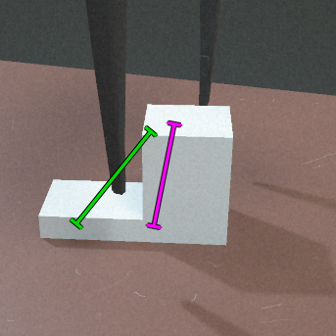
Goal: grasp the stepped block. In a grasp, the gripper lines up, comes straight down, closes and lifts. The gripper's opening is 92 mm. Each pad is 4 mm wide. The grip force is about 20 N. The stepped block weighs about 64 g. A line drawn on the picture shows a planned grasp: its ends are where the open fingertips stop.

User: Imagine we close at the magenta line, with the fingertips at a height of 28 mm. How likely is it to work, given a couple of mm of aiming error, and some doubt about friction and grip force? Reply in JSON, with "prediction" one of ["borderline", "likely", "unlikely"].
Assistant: {"prediction": "likely"}
